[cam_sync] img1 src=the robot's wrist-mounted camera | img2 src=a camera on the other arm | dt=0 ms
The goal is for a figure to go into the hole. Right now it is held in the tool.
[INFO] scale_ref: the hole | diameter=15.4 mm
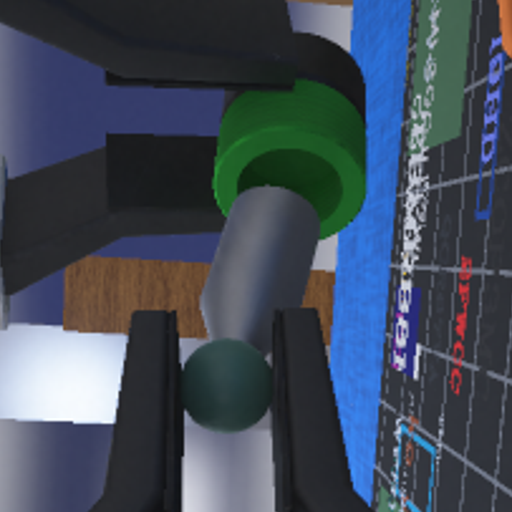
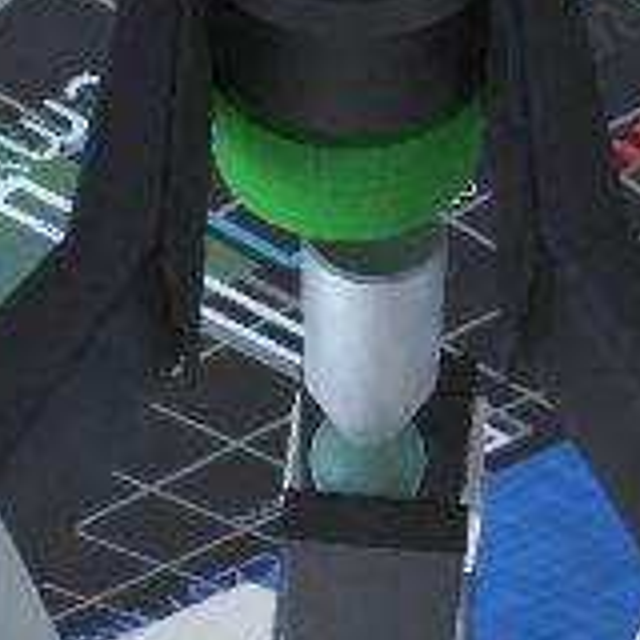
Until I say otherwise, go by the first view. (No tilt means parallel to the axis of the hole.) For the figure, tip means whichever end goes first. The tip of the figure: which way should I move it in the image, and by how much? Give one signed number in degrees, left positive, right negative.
8.7°

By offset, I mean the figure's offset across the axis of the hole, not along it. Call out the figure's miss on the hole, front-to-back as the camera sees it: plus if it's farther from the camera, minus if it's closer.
-2.7 mm

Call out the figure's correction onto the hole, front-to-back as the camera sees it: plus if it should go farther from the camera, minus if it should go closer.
+2.7 mm

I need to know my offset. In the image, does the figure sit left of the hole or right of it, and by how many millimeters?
Left of it, 1.7 mm

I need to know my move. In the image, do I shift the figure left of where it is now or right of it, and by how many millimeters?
Right of it, 1.7 mm
